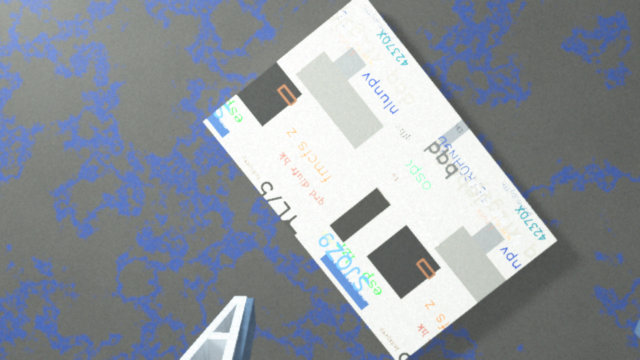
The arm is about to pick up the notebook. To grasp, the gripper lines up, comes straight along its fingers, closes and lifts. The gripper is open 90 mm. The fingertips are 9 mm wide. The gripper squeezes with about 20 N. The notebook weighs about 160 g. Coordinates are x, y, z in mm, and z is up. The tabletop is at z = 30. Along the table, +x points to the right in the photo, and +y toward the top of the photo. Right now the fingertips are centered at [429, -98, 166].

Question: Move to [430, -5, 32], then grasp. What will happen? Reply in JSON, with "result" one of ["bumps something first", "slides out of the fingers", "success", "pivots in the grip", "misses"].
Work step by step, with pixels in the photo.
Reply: Open fingertips: [293, 45] and [473, 48]
Their height above the table: 2 mm
Way in: a finger hits the notebook at [288, 60].
Answer: {"result": "bumps something first"}
